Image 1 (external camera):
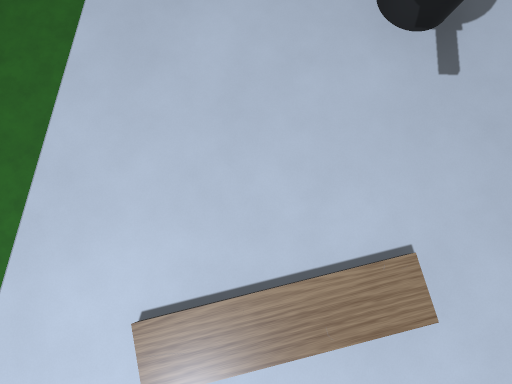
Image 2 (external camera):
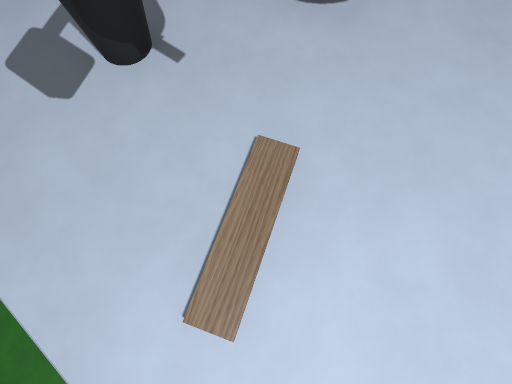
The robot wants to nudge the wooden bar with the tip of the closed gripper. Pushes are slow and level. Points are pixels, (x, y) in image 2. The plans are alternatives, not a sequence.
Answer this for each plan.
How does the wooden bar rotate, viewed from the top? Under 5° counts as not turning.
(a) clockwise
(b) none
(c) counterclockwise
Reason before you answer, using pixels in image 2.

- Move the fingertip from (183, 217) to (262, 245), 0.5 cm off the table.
Center of mass: (247, 228)
Looking along the push, its line passes 0.9 cm right of the center of mass.
Pushing on the right turns it counterclockwise.
Answer: c

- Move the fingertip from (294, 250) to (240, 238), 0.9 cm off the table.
Center of mass: (247, 228)
Looking along the push, its line passes 0.9 cm left of the center of mass.
Pushing on the left turns it clockwise.
Answer: a

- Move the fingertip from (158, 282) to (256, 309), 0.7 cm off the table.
Center of mass: (247, 228)
Looking along the push, its line passes 5.7 cm right of the center of mass.
Pushing on the right turns it counterclockwise.
Answer: c

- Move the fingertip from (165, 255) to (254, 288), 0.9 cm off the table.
Center of mass: (247, 228)
Looking along the push, its line passes 4.2 cm right of the center of mass.
Pushing on the right turns it counterclockwise.
Answer: c

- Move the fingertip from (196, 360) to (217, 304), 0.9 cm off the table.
Center of mass: (247, 228)
Looking along the push, its line passes 0.1 cm left of the center of mass.
That leaves almost no lever to turn it.
Answer: b
